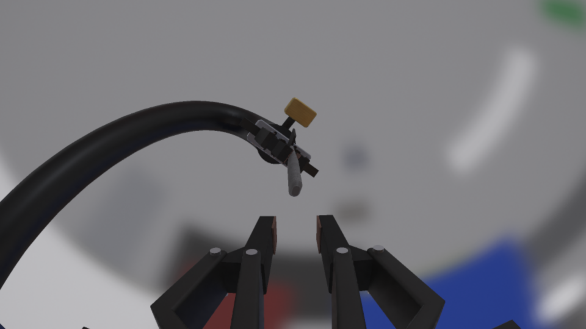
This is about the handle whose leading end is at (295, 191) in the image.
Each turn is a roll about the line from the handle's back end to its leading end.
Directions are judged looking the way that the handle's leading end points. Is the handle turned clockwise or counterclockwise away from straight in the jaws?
Clockwise
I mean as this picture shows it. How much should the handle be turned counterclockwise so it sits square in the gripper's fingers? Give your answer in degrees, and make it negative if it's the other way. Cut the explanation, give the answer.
-19
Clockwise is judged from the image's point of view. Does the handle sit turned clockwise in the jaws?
No
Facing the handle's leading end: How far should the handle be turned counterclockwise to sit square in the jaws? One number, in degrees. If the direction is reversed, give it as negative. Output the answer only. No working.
-19
